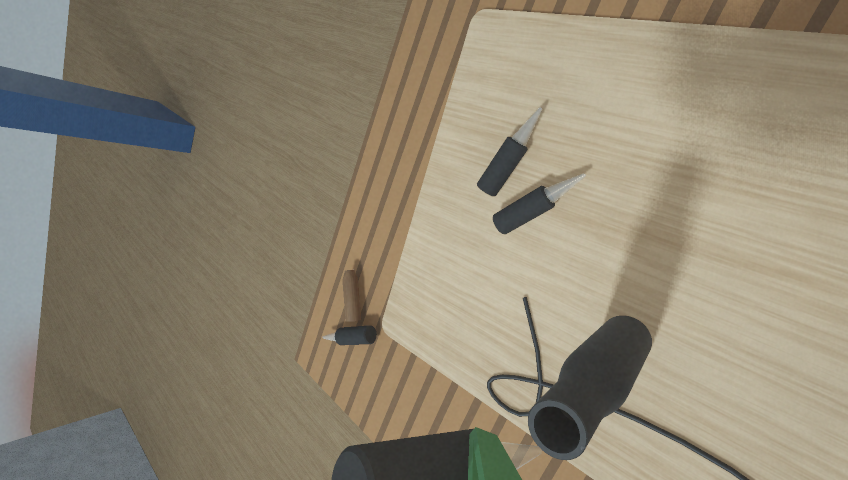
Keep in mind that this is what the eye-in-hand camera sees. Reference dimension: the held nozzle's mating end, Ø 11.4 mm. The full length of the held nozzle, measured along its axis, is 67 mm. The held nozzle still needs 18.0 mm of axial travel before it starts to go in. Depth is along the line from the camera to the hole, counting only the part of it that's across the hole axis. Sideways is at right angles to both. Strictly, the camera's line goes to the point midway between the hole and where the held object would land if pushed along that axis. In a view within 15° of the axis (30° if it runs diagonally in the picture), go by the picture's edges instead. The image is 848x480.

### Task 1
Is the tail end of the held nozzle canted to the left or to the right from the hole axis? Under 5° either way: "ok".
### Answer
left
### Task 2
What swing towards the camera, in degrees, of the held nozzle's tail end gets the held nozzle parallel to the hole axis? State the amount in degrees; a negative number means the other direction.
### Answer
-4
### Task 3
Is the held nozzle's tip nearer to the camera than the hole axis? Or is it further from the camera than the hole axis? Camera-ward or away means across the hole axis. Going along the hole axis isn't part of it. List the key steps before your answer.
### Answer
Leading end at (538, 450), hole at (556, 429)
Gap along the axis ≈ 18.0 mm
Pushed straight in, it lands at (557, 426)
Its miss has a component of 3.1 px nearer to the camera
Scale that way ≈ 2.52 px/mm
Offset = 3.1 / 2.52 = 1.2 mm
Answer: nearer
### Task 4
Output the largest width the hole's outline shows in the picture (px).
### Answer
53
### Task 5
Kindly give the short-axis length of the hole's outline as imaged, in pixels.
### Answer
39
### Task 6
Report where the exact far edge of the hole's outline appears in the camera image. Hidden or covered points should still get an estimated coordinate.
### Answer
(544, 445)
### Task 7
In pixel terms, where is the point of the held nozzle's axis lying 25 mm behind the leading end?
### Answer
(485, 462)
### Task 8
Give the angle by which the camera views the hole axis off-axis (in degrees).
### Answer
31
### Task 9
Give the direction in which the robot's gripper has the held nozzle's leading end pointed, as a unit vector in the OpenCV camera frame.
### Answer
[0.76, 0.20, 0.62]
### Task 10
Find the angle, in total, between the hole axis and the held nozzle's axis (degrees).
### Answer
20
